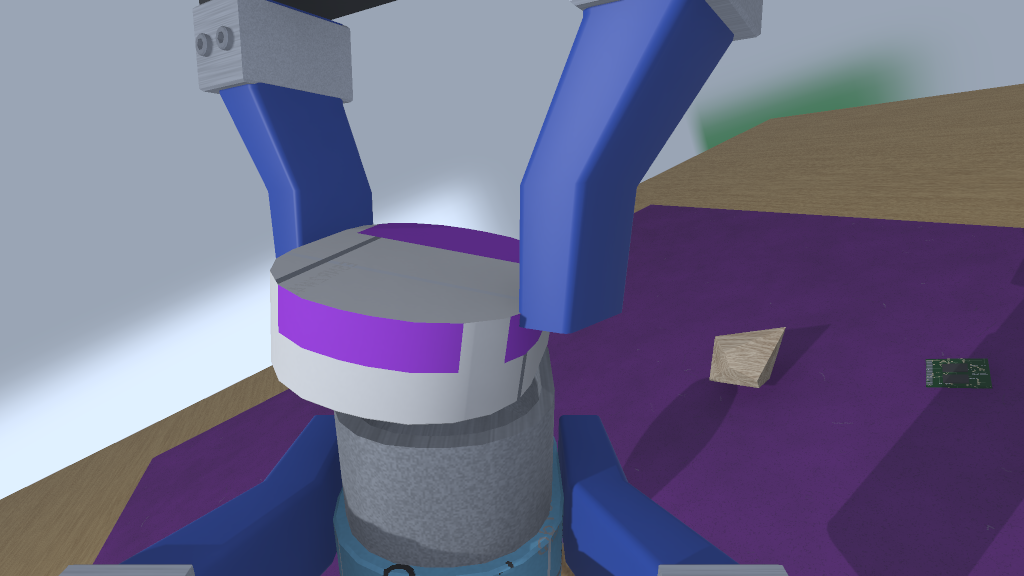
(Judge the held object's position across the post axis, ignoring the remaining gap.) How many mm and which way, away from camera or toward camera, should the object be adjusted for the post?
1.5 mm toward the camera.

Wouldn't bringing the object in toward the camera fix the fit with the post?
Yes

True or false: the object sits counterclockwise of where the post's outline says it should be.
False.

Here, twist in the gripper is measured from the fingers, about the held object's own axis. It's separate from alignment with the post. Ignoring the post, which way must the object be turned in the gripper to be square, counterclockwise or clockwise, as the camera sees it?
It must be turned clockwise in the gripper.

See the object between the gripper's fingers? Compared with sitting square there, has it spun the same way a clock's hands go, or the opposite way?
It has spun the opposite way to a clock's hands, by 22°.

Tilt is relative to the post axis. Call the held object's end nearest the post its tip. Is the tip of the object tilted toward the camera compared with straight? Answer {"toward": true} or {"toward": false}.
{"toward": false}

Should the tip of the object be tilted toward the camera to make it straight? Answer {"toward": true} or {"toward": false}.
{"toward": true}

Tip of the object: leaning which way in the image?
Left

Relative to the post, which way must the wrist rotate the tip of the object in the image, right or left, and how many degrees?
Right, 7 degrees

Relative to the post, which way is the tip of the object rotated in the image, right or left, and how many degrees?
Left, 7 degrees

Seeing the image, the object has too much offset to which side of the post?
The left

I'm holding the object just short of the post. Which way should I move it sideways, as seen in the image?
Right.

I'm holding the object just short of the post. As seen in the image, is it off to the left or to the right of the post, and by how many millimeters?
To the left, 4.7 mm
